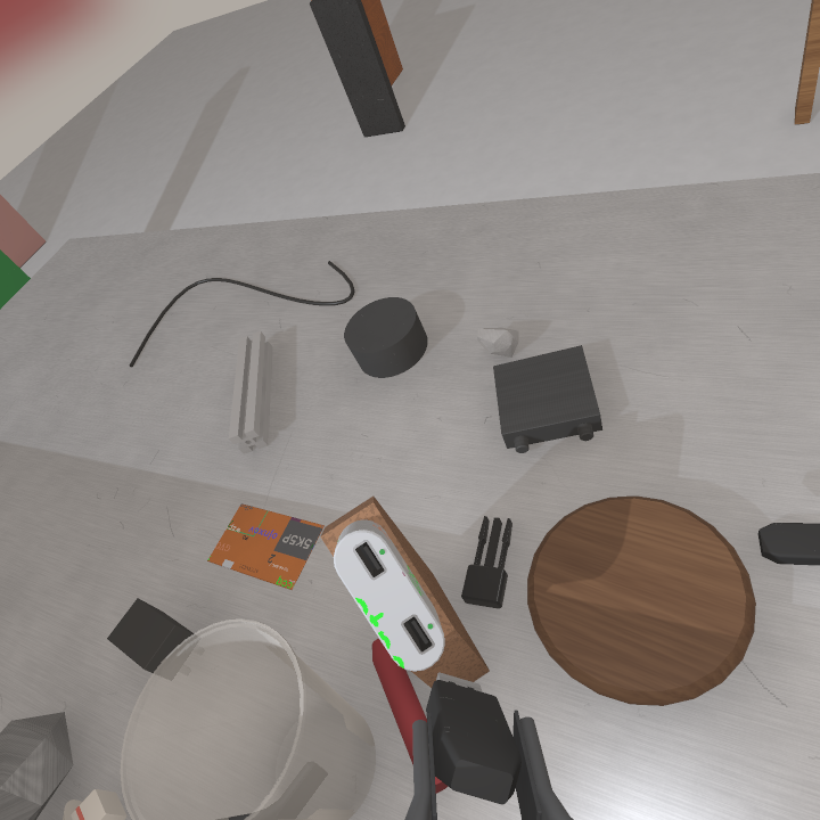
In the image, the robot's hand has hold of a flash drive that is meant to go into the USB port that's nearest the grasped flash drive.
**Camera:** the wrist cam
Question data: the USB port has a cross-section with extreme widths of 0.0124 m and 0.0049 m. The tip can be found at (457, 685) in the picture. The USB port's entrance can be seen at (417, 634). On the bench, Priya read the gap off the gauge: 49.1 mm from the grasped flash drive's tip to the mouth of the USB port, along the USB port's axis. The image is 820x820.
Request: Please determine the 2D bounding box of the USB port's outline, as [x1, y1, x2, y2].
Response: [402, 616, 432, 652]
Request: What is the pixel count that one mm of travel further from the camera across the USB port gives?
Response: 2.8
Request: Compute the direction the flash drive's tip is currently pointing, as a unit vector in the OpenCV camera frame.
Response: [-0.02, 0.07, 1.00]
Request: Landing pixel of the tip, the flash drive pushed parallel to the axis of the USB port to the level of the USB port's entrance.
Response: (438, 624)
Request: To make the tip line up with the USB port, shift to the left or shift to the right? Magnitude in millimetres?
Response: left, 7.8 mm
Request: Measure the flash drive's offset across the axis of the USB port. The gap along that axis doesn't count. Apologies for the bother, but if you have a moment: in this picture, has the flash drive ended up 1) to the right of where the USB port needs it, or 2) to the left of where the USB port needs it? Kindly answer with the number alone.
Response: 1
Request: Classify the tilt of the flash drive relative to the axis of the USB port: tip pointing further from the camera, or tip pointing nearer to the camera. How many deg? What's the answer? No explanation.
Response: further, 3 degrees
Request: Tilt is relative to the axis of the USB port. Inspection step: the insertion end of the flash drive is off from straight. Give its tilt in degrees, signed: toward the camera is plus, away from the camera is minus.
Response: -3°
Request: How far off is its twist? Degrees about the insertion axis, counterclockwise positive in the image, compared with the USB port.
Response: +41
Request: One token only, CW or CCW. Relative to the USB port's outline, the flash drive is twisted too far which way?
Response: CCW
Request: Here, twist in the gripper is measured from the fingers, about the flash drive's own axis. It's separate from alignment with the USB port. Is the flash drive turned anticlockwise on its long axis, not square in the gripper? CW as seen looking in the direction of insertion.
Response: no
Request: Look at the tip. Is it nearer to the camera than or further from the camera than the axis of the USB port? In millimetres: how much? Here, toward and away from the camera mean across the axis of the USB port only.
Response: nearer, 1.4 mm
